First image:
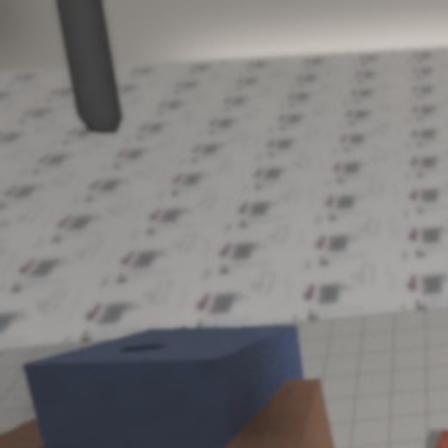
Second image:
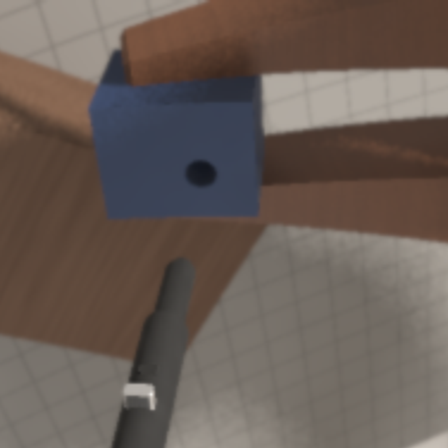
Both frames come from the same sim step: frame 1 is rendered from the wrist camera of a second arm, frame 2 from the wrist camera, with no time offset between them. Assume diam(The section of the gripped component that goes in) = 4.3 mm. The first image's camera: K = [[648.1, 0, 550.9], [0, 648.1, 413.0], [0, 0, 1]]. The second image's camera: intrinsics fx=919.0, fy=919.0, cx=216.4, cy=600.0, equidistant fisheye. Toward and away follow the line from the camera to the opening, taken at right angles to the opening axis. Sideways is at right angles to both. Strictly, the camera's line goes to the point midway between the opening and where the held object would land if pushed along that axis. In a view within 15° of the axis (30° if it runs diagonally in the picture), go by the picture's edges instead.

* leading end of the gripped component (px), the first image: (102, 131)
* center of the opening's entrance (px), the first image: (145, 347)
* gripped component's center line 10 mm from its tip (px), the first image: (85, 33)
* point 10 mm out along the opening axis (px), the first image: (128, 264)
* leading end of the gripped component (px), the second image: (182, 265)
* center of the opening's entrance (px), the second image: (200, 173)
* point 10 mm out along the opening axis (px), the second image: (194, 207)
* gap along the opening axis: 24.7 mm
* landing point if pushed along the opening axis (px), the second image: (199, 173)
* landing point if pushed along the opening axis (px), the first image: (146, 346)
